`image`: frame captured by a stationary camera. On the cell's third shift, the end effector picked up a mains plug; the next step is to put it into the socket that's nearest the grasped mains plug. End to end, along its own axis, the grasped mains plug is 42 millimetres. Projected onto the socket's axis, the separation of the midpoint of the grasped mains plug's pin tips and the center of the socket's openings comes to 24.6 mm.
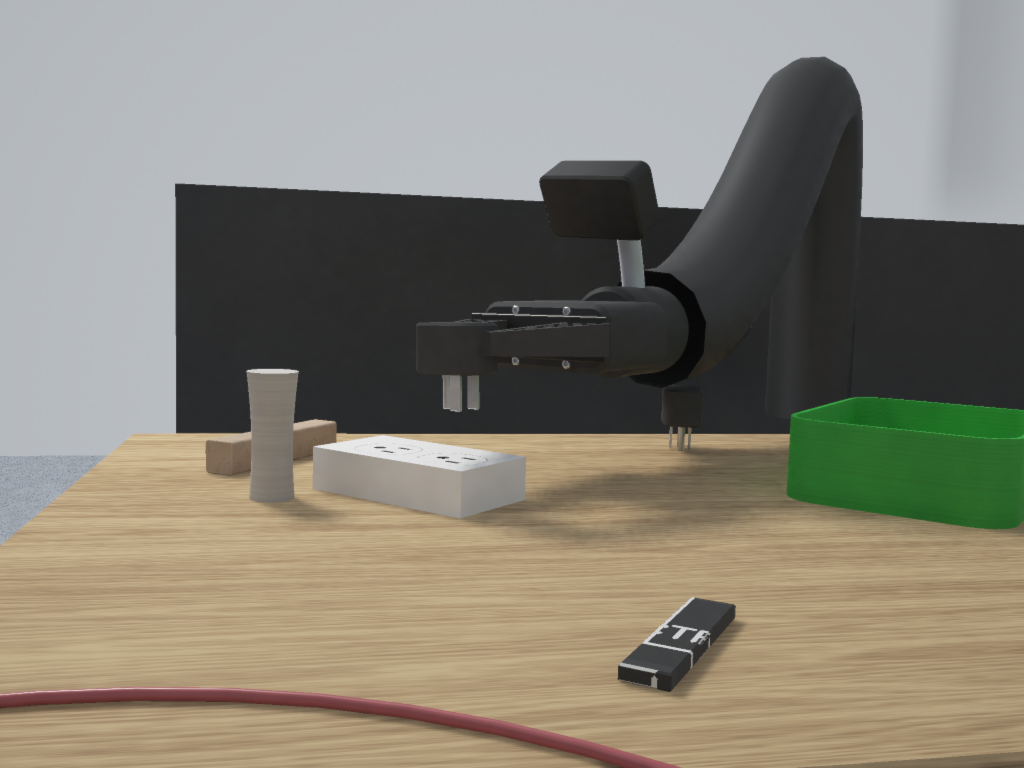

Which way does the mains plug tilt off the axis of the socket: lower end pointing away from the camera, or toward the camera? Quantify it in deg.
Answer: Toward, 2 degrees

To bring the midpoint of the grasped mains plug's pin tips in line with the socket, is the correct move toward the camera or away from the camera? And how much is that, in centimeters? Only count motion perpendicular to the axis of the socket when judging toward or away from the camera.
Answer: Hard to tell from this view: somewhere between 0.40 cm toward and 0.80 cm away. I'd look again from closer, or from another side.

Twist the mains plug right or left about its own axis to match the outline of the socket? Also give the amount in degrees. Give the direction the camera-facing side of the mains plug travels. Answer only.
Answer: Right, 4 degrees

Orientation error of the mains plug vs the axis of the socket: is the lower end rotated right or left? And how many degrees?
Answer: Right, 2 degrees

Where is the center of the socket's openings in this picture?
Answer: (452, 459)

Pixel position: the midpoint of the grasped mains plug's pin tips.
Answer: (456, 409)

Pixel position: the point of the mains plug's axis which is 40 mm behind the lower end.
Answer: (456, 327)

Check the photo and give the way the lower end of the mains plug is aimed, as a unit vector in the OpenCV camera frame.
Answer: [0.00, 1.00, 0.08]

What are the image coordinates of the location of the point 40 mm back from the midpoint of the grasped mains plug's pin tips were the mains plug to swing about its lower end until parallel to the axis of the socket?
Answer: (458, 327)

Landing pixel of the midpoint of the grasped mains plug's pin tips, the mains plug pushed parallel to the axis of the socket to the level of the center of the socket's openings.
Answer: (455, 459)
